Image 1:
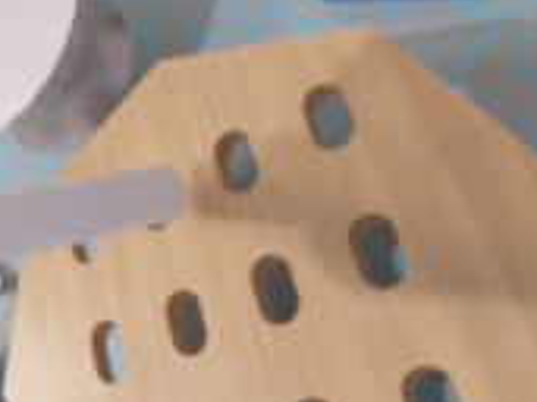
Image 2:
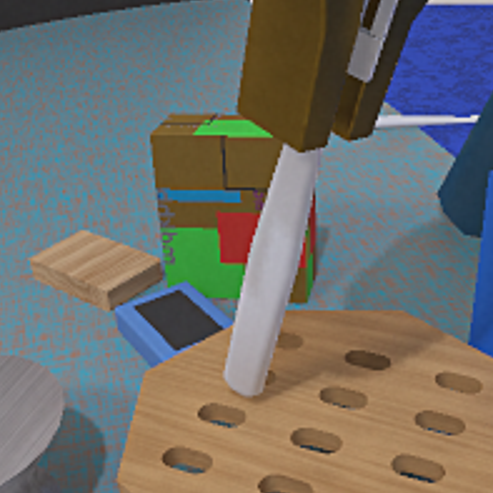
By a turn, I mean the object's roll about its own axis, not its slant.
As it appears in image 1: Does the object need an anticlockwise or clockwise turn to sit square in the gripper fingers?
clockwise
